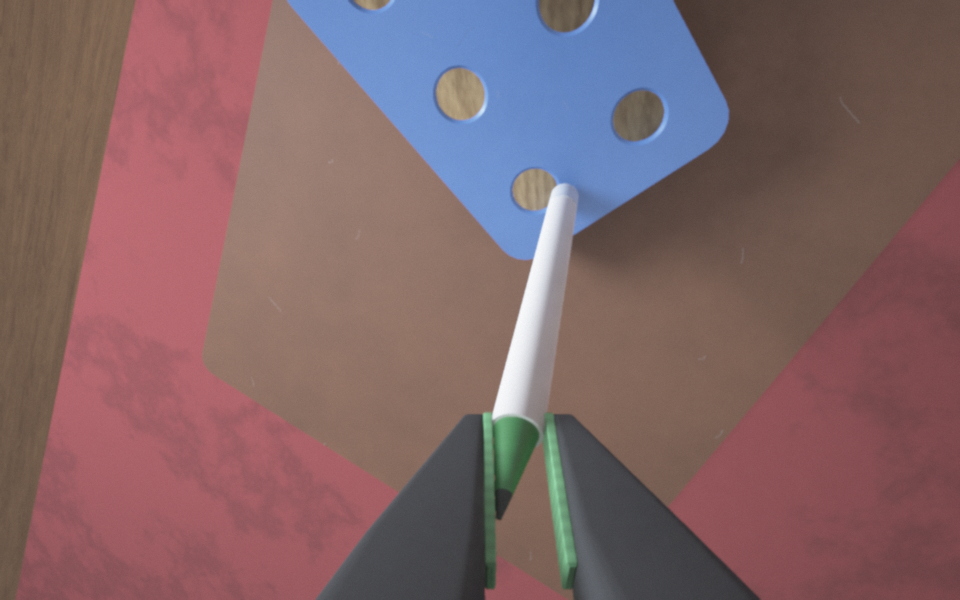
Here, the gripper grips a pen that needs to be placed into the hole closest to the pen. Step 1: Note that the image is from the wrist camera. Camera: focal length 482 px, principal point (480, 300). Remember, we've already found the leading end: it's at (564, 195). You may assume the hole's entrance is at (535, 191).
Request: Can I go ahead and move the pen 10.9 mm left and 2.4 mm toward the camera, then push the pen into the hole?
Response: Not yet. Swing the pen's rear end 7.2 degrees right, pivoting on its leading end. Then make that move, and push it straight in.
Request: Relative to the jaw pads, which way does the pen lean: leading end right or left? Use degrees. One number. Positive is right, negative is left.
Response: +12.7
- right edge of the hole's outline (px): (557, 189)
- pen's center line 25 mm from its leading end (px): (558, 224)
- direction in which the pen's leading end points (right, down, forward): [0.22, -0.56, 0.80]
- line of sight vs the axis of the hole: 21.8 degrees
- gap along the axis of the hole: 0.7 mm
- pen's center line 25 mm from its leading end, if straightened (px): (568, 224)
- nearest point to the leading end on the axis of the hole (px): (535, 192)
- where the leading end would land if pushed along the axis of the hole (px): (564, 194)
